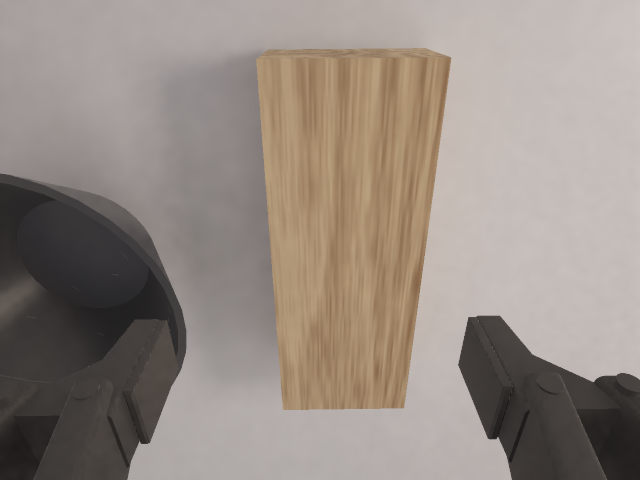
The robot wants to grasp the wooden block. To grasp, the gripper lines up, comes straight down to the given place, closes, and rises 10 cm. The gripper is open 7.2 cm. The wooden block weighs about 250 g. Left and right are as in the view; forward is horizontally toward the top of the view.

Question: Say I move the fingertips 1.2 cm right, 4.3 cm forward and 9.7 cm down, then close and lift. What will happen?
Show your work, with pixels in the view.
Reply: Open fingertips: (256, 92) and (434, 91)
Their height above the table: 1.2 cm
Way in: clear.
The fingers overlap it by 2.6 cm from their tips.
Width at the pads: 6.4 cm
Once gripped, the pads press on it head-on.
Weight: about 250 g
Center of mass: (344, 252), 7.1 cm horizontally from the middle of where it's gripped
The pads can hold that.
Answer: It's held firmly, and lifts cleanly.
